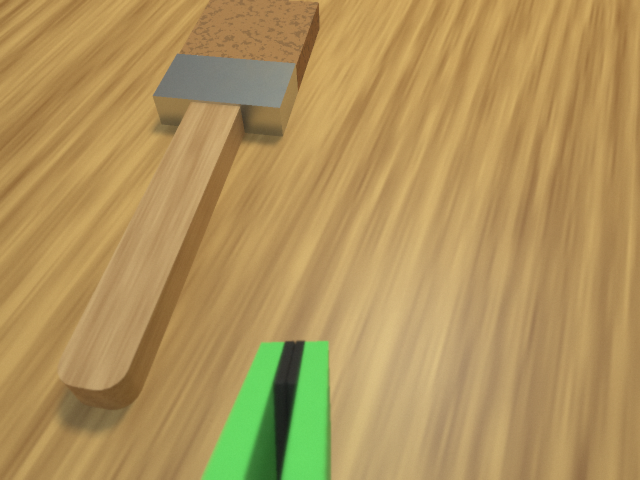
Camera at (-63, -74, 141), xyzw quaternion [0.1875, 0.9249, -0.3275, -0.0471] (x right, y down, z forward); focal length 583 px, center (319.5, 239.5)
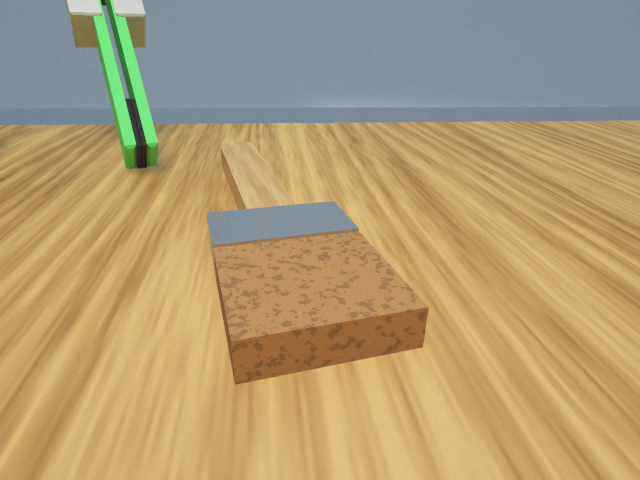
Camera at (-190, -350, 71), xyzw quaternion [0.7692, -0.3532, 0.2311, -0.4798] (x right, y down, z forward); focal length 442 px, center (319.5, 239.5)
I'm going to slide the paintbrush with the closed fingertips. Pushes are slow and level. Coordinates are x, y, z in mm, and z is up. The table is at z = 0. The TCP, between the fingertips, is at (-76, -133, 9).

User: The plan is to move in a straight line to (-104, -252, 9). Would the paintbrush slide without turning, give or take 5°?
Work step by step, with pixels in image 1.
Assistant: The push goes from (296, 386) to (254, 82).
In image 1, it goes mostly up.
The center of mass is at (218, 117). Projected to the push's height, it's at (217, 112).
The push's line passes right of the center of mass.
Pushing up, right of the center of mass, turns it counterclockwise.
Answer: No.
